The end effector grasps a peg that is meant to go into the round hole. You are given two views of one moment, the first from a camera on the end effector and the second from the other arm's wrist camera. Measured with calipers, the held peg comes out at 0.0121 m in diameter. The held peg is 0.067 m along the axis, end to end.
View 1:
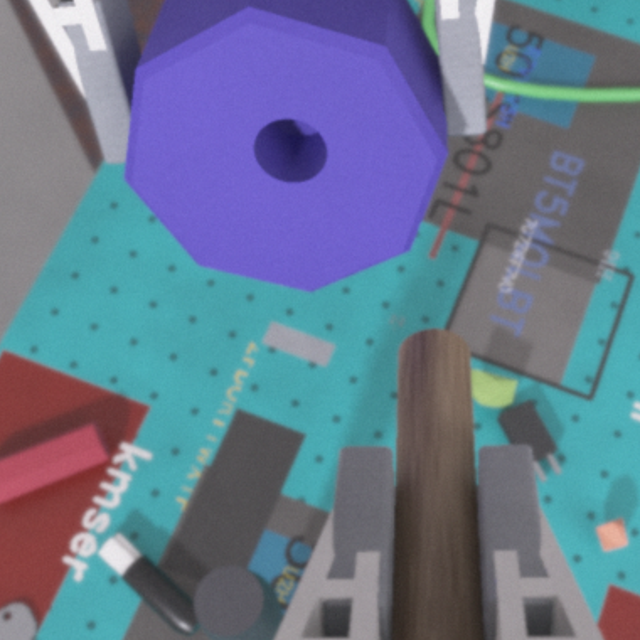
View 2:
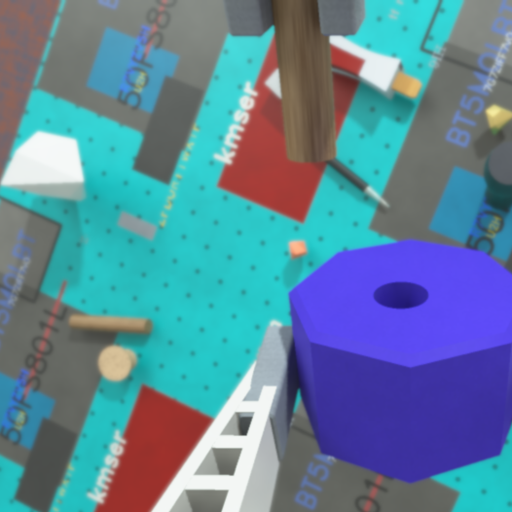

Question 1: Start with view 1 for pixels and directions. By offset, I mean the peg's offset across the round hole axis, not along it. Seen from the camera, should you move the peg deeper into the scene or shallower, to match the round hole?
Shallower

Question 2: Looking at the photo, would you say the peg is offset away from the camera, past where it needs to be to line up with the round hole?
Yes

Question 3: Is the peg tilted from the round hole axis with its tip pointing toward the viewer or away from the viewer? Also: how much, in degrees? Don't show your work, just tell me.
0.0 degrees

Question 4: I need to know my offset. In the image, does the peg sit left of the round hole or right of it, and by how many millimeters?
Right of it, 26.4 mm

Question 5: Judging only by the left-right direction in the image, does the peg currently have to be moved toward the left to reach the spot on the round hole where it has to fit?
Yes
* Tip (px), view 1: (434,355)
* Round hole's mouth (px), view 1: (290,151)
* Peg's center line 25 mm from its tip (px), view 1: (435,470)
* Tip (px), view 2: (312,155)
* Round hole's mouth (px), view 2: (401,294)
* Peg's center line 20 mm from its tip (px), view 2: (305,69)
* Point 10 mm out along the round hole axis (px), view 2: (400,254)
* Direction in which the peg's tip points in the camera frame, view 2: [0.01, 0.88, 0.47]
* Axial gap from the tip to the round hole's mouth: 24.3 mm
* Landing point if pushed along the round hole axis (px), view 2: (319,246)
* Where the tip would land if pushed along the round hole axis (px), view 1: (433,264)
